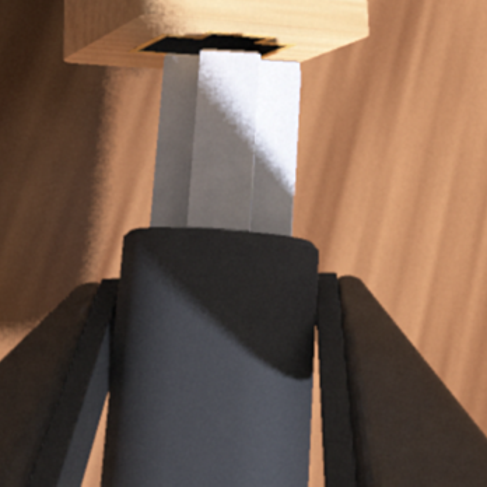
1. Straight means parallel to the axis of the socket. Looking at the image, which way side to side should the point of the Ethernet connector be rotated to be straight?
Left
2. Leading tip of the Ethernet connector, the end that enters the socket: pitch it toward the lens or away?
Toward the lens
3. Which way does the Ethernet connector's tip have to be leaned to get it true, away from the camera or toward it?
Toward
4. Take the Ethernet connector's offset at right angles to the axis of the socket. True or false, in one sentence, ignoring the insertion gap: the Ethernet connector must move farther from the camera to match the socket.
True, it must move farther from the camera.
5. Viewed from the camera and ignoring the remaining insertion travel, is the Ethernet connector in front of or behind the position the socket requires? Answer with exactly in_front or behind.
in_front
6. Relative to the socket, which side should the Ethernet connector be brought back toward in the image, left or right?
Left
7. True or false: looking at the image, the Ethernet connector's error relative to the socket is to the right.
True
